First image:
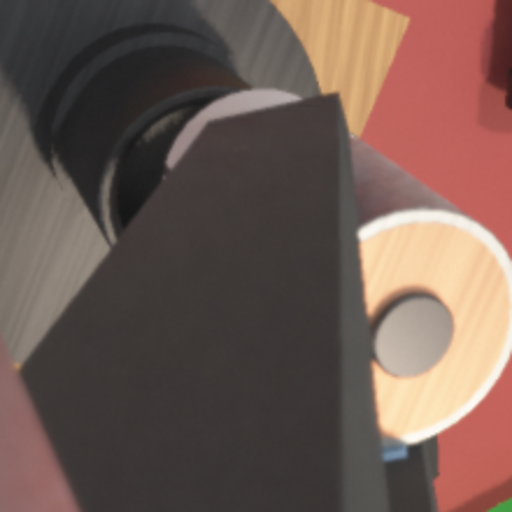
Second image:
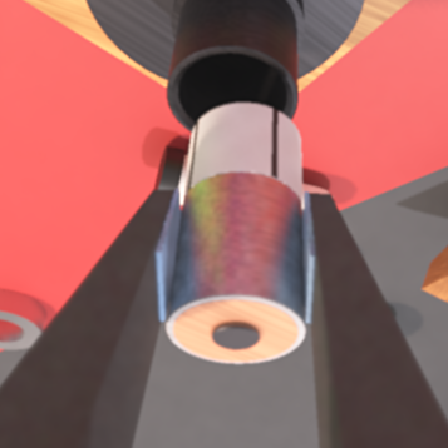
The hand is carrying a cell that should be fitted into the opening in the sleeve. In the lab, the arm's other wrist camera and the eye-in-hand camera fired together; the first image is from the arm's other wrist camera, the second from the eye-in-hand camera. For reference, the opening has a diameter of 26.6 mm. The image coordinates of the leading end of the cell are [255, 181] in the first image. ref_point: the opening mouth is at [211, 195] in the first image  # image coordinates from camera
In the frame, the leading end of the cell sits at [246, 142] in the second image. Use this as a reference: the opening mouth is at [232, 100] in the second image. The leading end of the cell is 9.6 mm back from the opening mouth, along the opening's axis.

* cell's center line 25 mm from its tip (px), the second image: [241, 226]
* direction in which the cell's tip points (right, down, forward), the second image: [0.00, -0.74, 0.67]
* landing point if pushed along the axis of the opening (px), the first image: [234, 160]
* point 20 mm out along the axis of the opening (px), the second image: [227, 161]
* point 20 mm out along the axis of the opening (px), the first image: [254, 244]
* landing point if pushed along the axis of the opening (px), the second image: [248, 115]

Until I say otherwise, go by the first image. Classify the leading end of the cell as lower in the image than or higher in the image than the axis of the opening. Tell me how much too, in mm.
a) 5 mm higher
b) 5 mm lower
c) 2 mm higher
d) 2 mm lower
a

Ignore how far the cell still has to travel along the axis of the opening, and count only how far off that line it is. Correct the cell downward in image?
Yes

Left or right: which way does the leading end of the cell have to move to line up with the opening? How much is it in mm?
4 mm left

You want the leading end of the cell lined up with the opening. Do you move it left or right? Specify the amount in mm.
4 mm left
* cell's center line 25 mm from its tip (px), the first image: [320, 245]

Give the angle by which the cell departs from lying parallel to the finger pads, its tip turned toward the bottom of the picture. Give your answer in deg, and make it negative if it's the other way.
0.0
